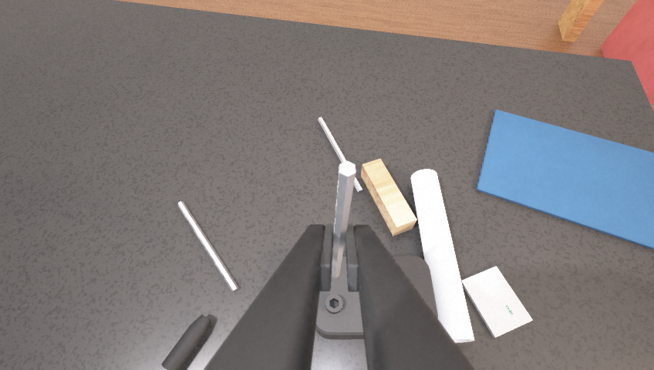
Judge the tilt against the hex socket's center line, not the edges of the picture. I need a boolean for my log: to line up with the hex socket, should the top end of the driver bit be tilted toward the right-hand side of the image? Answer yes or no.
no
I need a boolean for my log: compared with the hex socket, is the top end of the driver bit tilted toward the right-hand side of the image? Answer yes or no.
yes
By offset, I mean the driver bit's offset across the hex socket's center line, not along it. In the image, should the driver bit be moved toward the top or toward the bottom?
Bottom
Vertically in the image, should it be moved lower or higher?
Lower
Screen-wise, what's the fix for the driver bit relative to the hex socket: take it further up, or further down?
Take it further down on the screen.
